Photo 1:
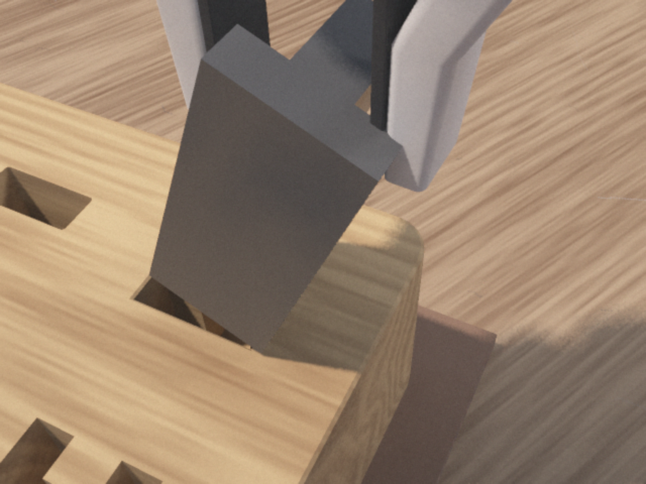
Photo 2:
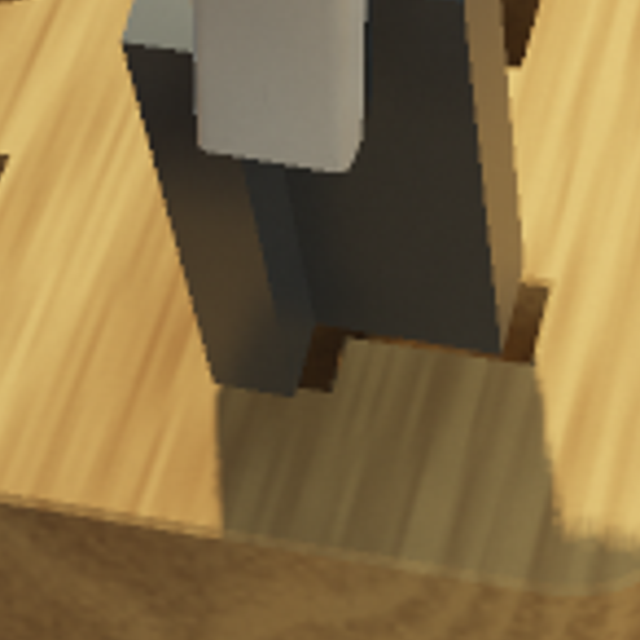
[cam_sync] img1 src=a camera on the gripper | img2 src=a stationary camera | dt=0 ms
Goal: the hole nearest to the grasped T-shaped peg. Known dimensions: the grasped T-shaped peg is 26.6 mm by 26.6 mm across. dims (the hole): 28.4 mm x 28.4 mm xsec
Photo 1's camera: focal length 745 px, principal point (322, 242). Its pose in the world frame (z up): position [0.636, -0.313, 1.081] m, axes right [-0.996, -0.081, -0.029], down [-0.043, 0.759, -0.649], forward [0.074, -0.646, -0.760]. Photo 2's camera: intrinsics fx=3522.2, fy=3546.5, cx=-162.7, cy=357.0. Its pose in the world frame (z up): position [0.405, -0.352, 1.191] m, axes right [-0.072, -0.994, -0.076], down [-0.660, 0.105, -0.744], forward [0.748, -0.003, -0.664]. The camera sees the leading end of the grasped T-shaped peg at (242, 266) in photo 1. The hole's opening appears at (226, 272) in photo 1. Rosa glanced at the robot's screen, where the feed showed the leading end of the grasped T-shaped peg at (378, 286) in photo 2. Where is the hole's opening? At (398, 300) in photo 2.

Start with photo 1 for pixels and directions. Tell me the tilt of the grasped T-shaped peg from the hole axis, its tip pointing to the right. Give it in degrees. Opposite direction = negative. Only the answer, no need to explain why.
-16
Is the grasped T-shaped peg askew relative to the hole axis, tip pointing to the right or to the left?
left
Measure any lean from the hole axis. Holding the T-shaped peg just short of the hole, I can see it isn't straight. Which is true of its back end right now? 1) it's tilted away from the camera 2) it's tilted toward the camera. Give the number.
2
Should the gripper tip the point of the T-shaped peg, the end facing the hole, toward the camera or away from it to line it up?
Toward the camera
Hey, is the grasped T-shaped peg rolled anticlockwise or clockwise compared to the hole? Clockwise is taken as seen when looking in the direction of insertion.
clockwise
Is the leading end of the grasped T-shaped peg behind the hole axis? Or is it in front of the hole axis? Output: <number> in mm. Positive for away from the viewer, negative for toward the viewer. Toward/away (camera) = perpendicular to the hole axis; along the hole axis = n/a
-4.3
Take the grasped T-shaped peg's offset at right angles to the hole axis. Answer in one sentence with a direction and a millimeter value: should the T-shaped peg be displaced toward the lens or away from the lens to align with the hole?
It should be displaced 4.3 mm away from the lens.
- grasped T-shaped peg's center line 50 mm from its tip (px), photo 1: (312, 119)
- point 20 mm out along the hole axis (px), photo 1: (213, 208)
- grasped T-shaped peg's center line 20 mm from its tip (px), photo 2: (361, 185)
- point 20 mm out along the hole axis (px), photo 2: (404, 143)
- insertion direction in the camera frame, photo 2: [0.08, 0.74, 0.66]
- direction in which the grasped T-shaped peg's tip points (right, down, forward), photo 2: [0.21, 0.45, 0.87]
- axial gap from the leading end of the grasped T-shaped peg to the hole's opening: 6.2 mm
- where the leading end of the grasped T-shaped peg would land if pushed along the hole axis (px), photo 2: (376, 334)
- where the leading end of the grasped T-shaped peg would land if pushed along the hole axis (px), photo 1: (245, 284)
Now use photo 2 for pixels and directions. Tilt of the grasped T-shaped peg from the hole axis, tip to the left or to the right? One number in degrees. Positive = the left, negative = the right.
-5
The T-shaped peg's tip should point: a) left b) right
a
